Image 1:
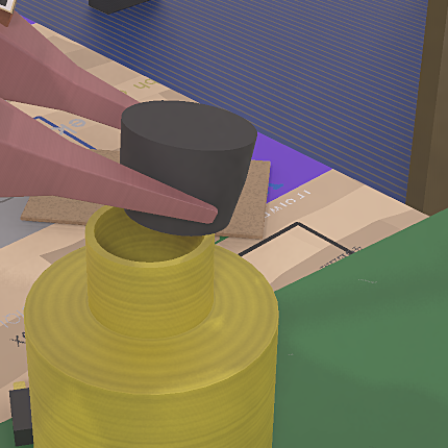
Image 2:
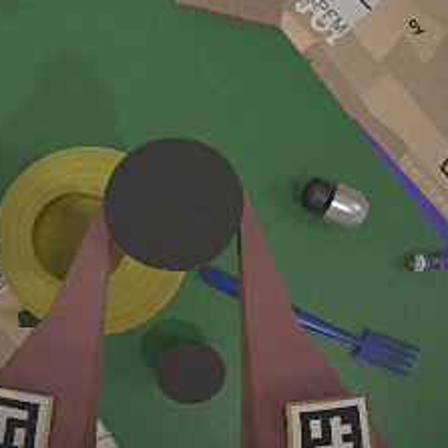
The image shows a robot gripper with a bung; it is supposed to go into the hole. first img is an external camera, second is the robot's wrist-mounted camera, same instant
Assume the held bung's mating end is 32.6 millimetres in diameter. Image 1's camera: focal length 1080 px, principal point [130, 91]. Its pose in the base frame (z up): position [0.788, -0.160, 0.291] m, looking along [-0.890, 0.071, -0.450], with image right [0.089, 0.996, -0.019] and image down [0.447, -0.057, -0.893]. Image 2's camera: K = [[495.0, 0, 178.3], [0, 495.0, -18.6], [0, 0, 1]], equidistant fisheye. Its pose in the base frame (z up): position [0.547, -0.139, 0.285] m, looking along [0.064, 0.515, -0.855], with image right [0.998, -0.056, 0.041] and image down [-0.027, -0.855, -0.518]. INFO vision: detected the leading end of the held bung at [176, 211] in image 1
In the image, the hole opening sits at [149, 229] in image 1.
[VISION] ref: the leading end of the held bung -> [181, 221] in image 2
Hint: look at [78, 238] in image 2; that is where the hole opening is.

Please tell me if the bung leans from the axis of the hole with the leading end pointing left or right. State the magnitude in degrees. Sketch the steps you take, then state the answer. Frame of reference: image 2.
Leading end at [181, 221]
20 mm back along its center line: [174, 205]
If it were straight, that would be at [185, 216]
The difference has a component of 10.6 px left
At about 4.0 px/mm, that's 10.6 / 4.0 = 2.6 mm
Its rear end leans asin(2.6 / 20) = 7° that way, so its leading end points right
Answer: Right, 7°
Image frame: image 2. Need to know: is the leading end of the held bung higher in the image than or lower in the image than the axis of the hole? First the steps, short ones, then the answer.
Leading end at [181, 221], hole at [78, 238]
Gap along the axis ≈ 28.0 mm
Pushed straight in, it lands at [177, 225]
Its miss has a component of 16.1 px toward the top of the picture
Scale that way ≈ 2.82 px/mm
Offset = 16.1 / 2.82 = 5.7 mm
Answer: Higher
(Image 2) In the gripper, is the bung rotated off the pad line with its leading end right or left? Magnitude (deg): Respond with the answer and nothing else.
Right, 6°
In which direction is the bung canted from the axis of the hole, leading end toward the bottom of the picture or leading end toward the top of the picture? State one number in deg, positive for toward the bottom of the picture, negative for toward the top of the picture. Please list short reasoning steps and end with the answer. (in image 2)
Leading end at [181, 221]
20 mm back along its center line: [174, 205]
If it were straight, that would be at [185, 216]
The difference has a component of 10.7 px toward the top of the picture
At about 3.85 px/mm, that's 10.7 / 3.85 = 2.8 mm
Its rear end leans asin(2.8 / 20) = 8° that way, so its leading end points toward the bottom of the picture
Answer: 8
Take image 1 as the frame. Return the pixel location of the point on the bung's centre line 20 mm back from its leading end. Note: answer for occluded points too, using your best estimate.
[187, 139]
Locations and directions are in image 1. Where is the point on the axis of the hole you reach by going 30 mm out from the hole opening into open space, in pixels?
[148, 141]
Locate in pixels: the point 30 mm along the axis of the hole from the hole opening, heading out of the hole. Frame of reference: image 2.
[62, 235]
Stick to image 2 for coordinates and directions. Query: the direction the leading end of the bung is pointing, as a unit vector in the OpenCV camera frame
[0.09, 0.63, 0.77]
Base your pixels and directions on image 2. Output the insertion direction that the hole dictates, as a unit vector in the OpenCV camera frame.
[-0.04, 0.52, 0.85]
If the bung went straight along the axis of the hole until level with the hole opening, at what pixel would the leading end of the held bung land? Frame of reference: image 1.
[176, 298]
